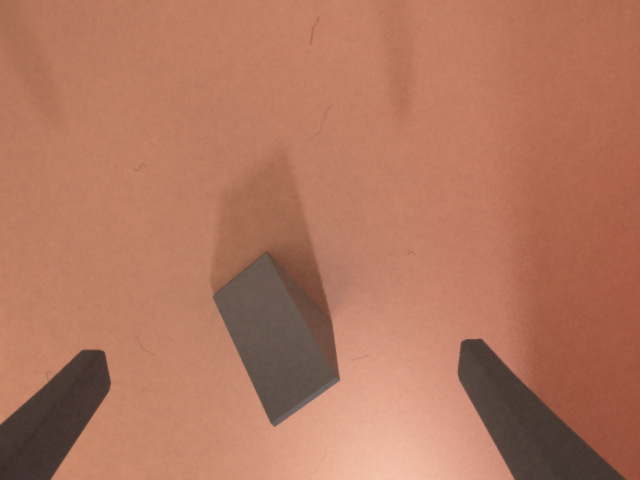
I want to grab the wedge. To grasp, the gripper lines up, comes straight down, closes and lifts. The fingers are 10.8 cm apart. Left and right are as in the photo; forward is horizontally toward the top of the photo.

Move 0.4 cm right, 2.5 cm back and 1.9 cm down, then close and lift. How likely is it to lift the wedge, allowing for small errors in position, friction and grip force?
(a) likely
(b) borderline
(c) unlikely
c

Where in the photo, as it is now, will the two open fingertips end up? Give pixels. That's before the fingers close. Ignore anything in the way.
[154, 394] and [445, 385]

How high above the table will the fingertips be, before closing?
2.3 cm
